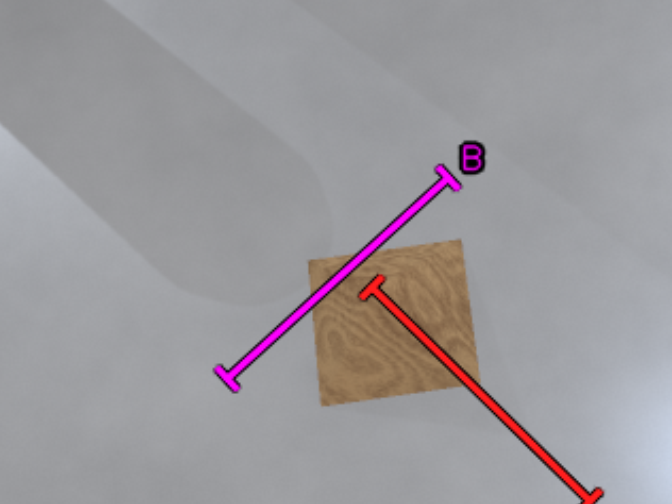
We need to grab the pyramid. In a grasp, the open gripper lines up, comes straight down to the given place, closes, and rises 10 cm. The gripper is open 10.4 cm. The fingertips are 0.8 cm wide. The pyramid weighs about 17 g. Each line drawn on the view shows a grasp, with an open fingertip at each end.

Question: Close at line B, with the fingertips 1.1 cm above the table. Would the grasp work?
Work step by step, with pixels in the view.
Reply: Open fingertips: (227, 378) and (448, 178)
Way in: clear.
The fingers overlap it by 0.5 cm from their tips.
They meet a corner or a slope.
That's too steep for friction to hold.
Answer: No.
